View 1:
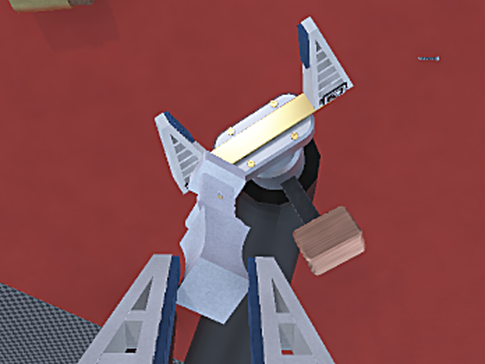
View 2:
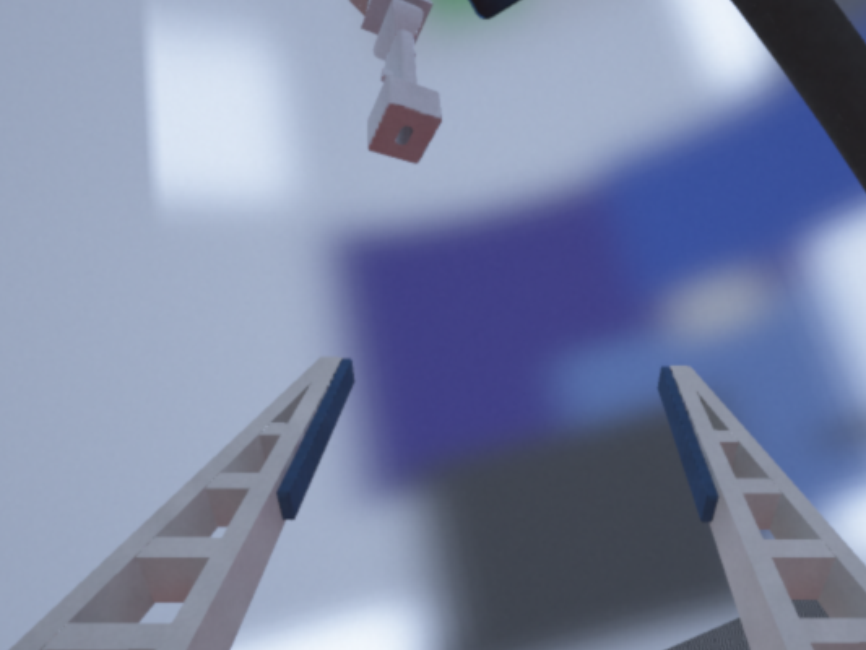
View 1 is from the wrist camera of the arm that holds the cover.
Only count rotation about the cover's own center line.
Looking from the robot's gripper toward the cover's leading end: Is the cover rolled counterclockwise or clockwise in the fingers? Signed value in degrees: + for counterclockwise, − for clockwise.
-28

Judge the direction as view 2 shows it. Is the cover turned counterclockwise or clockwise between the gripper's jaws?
counterclockwise
